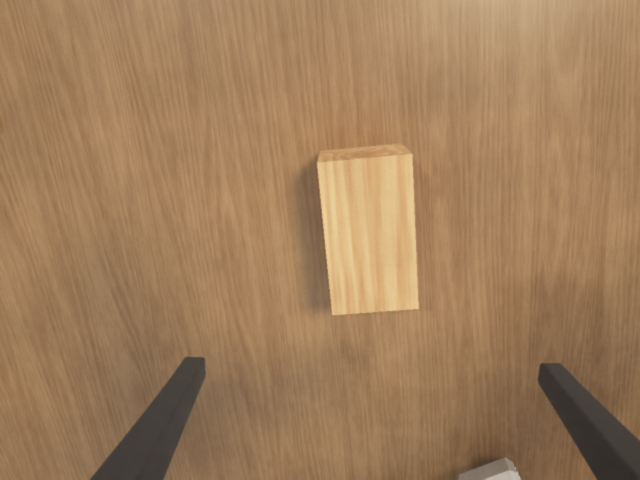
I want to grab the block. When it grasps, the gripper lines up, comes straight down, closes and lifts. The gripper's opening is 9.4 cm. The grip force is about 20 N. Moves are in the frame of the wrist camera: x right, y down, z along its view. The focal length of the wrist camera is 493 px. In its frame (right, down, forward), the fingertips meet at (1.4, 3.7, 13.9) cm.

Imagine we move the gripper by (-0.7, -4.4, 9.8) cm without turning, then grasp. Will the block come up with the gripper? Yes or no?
Yes

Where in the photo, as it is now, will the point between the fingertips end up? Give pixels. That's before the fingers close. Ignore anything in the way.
(334, 223)

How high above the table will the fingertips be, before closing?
1.1 cm

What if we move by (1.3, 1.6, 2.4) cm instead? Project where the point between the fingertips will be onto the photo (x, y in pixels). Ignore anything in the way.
(403, 398)

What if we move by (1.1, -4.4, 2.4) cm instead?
(395, 218)

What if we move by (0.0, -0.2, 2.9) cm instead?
(361, 339)
